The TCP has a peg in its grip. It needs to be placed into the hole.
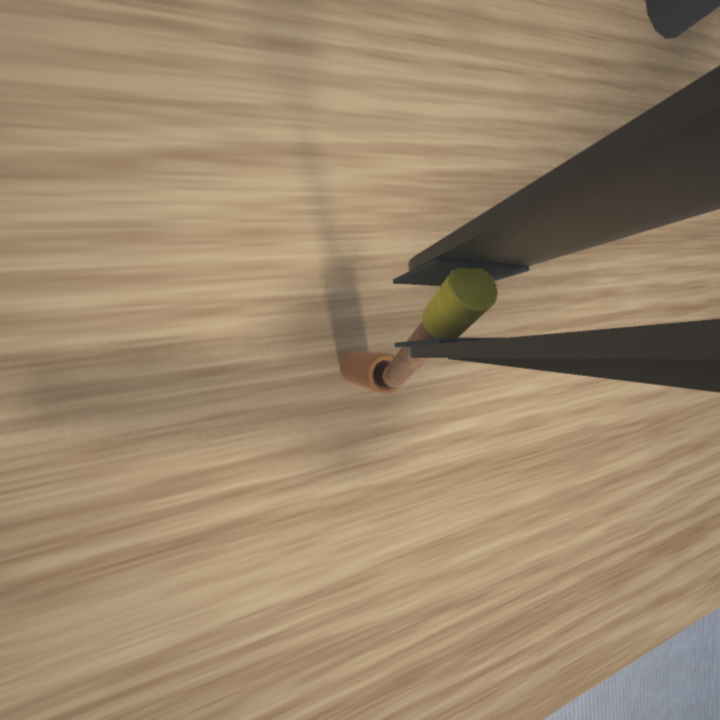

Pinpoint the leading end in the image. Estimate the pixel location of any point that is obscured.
[393, 377]
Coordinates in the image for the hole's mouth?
[386, 374]
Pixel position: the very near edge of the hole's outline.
[374, 371]
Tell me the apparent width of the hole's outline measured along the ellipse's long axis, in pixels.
28
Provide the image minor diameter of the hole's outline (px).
26
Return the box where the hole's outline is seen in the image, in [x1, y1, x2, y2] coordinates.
[373, 359, 399, 388]
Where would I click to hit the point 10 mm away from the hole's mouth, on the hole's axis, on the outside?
[398, 376]
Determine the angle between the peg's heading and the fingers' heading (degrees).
22
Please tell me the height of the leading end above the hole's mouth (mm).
8.3
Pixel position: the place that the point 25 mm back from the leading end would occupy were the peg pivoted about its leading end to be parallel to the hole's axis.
[430, 386]
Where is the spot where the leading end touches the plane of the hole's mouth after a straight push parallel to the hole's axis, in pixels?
[383, 375]
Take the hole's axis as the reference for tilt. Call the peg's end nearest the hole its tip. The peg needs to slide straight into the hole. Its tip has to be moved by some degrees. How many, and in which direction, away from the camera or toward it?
15 degrees, toward the camera.
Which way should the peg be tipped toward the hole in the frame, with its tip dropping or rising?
rising
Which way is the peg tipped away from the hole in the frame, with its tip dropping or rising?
dropping
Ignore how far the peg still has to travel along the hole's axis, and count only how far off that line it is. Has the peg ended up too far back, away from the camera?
No
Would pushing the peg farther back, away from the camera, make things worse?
No
